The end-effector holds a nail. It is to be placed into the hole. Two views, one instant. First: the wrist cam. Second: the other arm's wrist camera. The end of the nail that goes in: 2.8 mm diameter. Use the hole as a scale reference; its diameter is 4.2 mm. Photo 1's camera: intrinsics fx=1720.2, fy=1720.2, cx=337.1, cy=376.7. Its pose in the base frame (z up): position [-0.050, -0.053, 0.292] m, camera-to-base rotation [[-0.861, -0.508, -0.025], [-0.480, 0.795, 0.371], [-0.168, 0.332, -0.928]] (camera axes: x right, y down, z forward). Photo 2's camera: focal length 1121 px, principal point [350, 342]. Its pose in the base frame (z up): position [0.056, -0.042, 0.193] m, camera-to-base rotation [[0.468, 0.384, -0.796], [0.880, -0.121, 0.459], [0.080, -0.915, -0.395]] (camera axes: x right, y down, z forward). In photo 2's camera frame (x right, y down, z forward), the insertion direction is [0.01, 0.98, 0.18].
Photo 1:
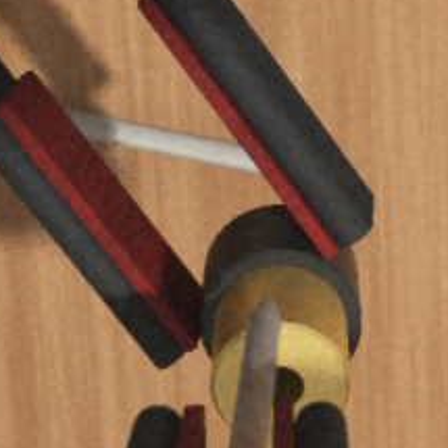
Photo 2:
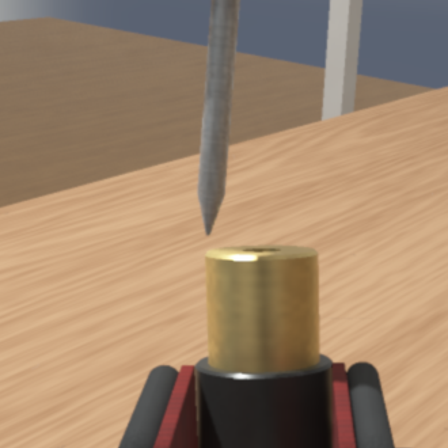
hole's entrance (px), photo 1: [280, 387]
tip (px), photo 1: [268, 296]
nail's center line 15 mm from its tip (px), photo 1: [254, 394]
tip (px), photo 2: [207, 235]
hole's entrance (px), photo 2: [261, 250]
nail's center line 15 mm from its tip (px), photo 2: [219, 84]
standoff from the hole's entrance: 2.4 mm
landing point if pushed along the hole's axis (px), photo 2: [208, 259]
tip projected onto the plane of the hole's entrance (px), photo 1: [268, 284]
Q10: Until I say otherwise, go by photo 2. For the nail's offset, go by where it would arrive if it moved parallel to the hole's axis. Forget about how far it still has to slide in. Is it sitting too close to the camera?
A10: Yes
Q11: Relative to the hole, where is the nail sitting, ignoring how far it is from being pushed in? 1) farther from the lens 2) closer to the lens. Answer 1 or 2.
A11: 2
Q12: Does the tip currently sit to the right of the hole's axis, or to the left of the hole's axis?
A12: left
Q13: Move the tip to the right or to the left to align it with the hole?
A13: right
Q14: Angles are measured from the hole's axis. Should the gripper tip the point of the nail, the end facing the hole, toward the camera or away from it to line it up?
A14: Away from it
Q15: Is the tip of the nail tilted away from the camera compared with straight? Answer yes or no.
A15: no
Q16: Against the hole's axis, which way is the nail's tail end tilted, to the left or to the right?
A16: right
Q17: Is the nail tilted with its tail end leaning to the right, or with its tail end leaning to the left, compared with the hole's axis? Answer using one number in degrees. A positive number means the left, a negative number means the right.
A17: -6
